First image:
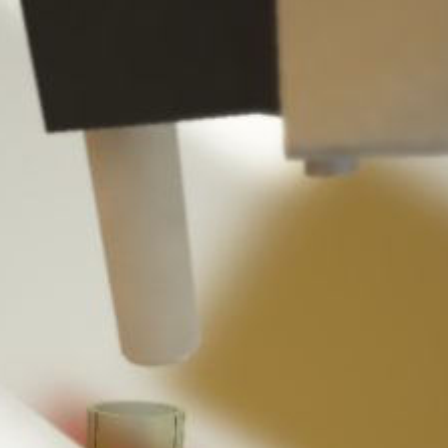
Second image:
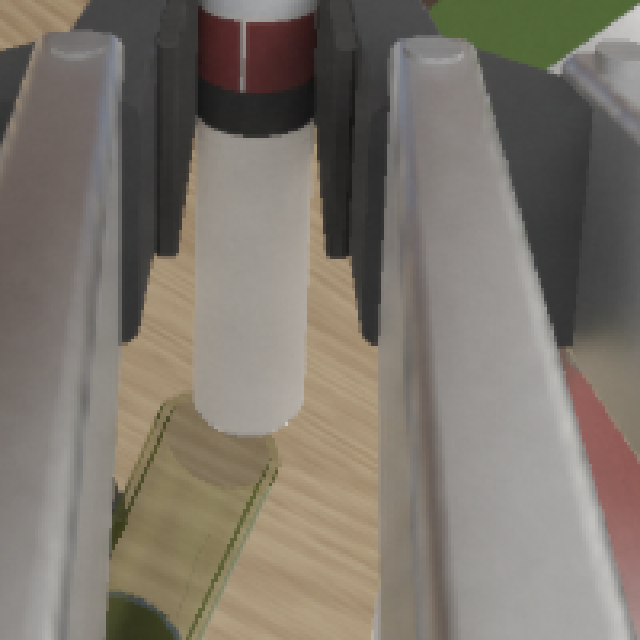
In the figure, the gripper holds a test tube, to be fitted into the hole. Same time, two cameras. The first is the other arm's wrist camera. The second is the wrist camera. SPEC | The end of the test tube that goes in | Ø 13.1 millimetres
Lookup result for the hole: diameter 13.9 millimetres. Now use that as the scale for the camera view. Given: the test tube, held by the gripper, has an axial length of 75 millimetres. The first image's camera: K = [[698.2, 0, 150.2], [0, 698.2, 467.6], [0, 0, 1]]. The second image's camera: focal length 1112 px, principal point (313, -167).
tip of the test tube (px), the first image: (161, 351)
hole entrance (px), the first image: (136, 408)
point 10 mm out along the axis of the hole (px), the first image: (138, 349)
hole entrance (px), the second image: (217, 442)
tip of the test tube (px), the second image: (248, 400)
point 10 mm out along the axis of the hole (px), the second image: (247, 375)
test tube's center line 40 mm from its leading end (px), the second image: (256, 84)
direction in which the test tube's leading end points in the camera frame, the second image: [-0.03, 0.98, 0.20]
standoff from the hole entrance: 9.9 mm
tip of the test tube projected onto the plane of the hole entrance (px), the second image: (218, 468)
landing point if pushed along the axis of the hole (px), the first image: (158, 410)
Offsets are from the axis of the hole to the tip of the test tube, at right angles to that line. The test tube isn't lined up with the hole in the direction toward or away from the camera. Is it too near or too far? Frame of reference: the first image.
Too near
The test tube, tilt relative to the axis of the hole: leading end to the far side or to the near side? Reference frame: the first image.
far side
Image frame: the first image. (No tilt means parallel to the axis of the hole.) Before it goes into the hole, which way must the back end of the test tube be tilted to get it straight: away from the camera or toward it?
The back end must be tilted 17.6° away from the camera.
